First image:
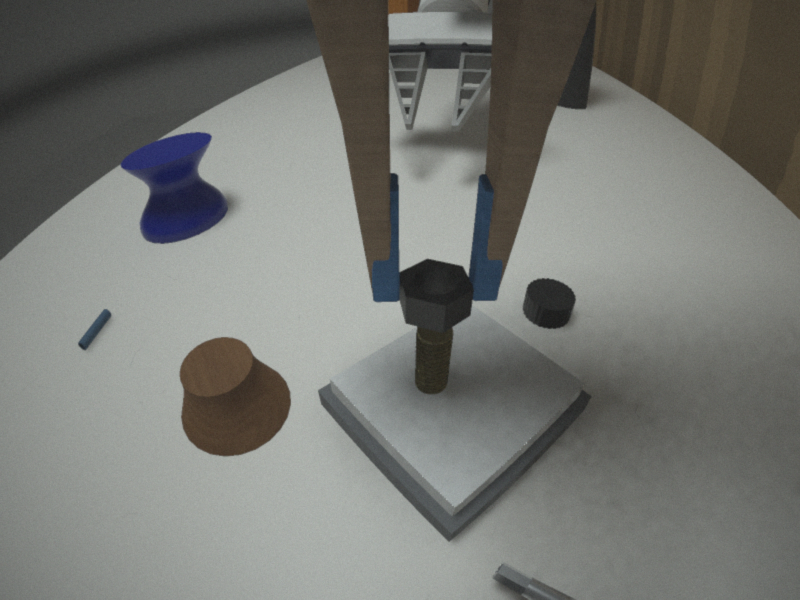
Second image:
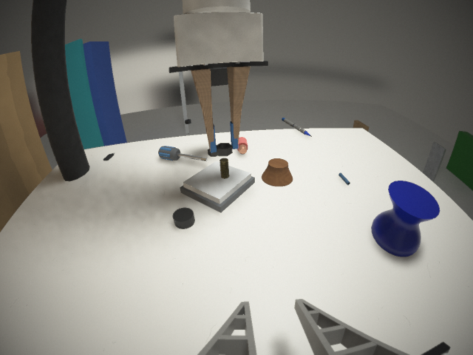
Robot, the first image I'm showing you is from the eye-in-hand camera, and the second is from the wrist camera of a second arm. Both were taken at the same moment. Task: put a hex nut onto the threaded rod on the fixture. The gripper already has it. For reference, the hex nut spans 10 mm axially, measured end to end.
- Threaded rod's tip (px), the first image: [435, 330]
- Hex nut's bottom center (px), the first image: [434, 307]
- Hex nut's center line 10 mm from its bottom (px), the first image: [435, 281]
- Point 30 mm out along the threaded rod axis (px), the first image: [440, 249]
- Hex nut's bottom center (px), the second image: [224, 153]
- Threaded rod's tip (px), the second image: [223, 159]
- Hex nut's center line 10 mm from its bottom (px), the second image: [223, 145]
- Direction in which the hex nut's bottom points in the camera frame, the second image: [0.03, 0.84, 0.54]
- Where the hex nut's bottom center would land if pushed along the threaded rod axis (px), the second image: [224, 159]
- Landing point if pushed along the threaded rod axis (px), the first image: [432, 330]
